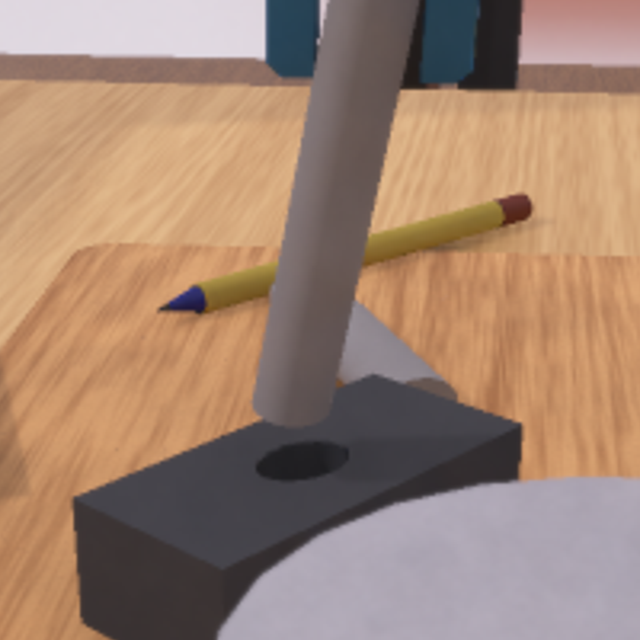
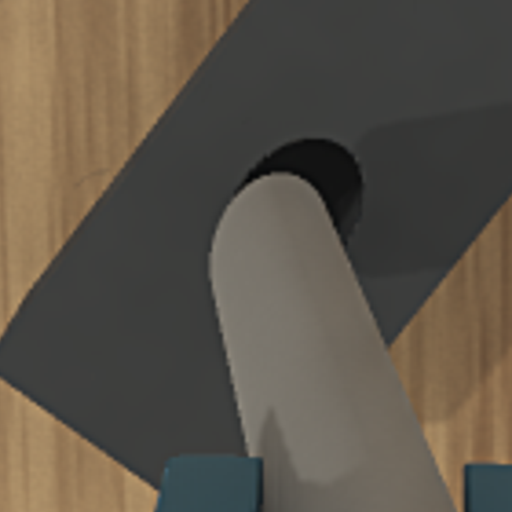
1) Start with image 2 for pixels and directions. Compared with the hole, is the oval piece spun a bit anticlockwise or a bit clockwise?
anticlockwise
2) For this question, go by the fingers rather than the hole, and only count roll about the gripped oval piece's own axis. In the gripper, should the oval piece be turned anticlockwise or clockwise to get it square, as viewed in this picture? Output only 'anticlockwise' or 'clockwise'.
anticlockwise
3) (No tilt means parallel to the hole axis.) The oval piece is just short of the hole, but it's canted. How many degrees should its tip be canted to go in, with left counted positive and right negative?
-11°
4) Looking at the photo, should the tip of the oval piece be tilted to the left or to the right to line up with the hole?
To the right.
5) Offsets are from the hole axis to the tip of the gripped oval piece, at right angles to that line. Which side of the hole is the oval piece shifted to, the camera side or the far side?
The far side, 2 mm.
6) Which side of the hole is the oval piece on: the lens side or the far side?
the far side
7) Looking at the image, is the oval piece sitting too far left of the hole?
Yes
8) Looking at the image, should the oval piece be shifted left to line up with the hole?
No
